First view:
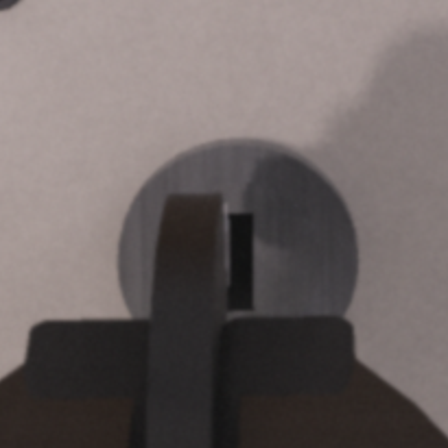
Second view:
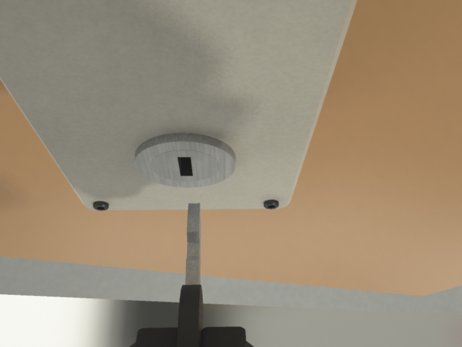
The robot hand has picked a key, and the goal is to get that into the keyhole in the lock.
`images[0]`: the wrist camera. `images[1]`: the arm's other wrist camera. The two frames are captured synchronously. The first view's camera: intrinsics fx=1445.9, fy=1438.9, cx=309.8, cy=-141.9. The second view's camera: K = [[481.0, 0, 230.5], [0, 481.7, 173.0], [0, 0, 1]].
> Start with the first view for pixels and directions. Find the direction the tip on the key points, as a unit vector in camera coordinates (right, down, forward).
[-0.02, -0.08, 1.00]
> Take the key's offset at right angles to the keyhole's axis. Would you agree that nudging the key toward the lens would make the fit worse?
Yes
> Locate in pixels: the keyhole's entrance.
(238, 262)
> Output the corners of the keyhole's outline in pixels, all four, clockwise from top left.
(222, 213), (253, 213), (254, 311), (223, 311)
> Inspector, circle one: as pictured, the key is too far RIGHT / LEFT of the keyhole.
Left
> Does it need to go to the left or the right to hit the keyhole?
right
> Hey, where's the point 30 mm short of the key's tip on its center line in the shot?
(193, 405)
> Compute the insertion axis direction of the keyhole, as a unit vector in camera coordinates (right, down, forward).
[-0.02, -0.08, 1.00]
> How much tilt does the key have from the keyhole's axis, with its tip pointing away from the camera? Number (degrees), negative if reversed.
0
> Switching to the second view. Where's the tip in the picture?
(194, 205)
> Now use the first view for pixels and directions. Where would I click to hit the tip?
(213, 242)
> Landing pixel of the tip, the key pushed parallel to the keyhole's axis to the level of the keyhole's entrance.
(216, 214)
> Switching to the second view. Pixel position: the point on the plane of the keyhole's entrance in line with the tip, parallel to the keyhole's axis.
(195, 175)
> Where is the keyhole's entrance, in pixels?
(185, 166)
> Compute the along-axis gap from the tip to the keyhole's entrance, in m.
0.0072 m
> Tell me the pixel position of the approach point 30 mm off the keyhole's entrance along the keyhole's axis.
(181, 308)
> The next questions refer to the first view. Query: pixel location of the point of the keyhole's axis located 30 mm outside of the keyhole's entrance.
(227, 419)
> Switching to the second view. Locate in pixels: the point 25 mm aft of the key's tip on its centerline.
(192, 324)
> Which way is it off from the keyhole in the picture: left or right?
Right
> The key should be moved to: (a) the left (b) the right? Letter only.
a
